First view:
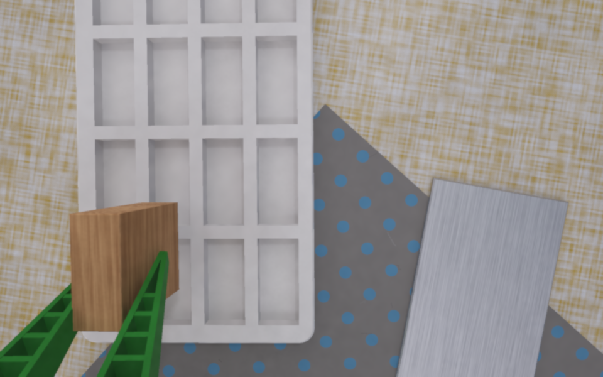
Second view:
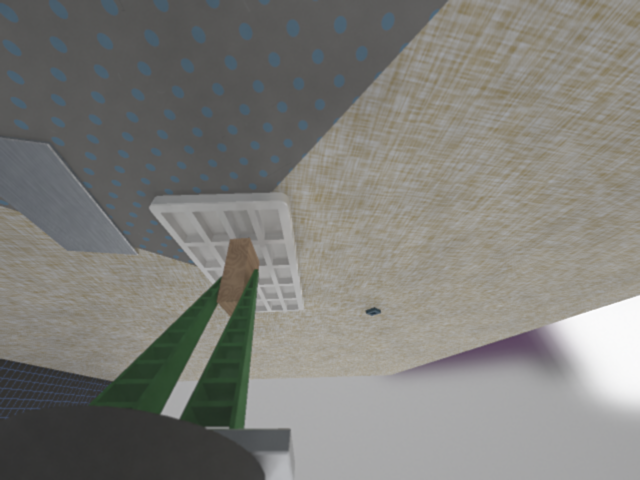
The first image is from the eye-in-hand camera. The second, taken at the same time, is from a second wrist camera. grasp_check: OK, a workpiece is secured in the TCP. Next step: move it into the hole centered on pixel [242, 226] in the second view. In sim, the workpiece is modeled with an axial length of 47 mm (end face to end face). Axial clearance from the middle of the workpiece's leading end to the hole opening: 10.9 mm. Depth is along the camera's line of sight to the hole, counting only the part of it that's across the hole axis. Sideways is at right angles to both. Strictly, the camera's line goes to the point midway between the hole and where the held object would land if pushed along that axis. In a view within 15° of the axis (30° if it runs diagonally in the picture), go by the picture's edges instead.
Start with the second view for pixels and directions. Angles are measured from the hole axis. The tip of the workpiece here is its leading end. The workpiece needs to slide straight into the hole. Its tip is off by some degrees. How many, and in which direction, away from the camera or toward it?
2 degrees, away from the camera.
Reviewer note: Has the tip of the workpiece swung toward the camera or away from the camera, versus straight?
The tip has swung 2° away from the camera.
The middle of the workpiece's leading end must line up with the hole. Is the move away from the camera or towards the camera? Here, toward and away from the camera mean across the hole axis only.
towards
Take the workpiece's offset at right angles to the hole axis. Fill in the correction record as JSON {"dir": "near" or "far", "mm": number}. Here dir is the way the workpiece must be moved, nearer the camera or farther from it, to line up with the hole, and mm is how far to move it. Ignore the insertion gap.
{"dir": "near", "mm": 14.6}
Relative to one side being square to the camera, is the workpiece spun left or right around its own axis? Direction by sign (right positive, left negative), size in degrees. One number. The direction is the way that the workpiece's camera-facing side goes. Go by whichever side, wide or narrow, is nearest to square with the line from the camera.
-19
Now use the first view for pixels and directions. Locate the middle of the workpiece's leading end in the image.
(159, 245)
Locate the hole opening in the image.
(170, 282)
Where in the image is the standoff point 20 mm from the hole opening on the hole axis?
(153, 294)
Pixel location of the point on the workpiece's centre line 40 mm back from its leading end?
(108, 267)
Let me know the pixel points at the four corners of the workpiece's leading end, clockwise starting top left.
(140, 202), (177, 202), (179, 289), (142, 288)
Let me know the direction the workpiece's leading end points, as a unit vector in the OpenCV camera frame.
[0.07, -0.04, 1.00]
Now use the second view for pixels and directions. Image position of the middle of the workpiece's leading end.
(245, 251)
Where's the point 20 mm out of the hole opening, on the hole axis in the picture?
(237, 248)
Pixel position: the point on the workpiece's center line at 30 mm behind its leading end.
(240, 286)
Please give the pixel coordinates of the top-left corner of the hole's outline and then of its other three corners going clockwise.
(223, 210), (246, 210), (257, 240), (237, 241)
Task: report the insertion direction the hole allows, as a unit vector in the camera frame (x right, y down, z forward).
[-0.04, -0.79, 0.61]
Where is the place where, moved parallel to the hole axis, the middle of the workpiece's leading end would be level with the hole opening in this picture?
(248, 239)
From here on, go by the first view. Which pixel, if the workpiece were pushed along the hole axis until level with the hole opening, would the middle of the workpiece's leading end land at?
(168, 241)
